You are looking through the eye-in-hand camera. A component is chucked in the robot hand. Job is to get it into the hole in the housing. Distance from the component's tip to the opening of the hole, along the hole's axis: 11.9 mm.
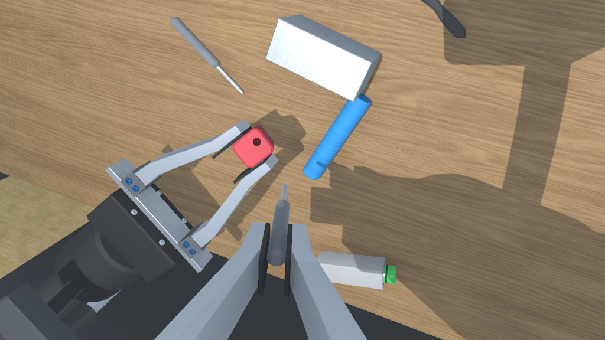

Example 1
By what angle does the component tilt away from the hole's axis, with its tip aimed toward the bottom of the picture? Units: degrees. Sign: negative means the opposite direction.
-9

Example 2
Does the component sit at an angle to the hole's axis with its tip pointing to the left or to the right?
right

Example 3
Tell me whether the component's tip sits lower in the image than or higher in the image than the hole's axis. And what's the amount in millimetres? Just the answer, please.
28 mm lower

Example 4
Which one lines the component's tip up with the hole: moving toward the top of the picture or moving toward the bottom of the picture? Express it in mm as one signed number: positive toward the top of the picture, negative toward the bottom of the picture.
+28

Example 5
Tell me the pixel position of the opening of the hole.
[256, 141]

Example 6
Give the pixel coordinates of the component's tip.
[285, 183]

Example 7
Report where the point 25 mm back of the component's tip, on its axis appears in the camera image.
[283, 197]

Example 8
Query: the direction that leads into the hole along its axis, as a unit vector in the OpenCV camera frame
[-0.05, -0.18, 0.98]

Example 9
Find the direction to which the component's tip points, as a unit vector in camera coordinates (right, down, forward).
[0.00, -0.32, 0.95]

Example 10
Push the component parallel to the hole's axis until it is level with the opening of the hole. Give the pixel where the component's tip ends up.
[285, 179]

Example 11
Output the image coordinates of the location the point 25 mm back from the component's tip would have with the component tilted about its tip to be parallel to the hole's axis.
[285, 192]
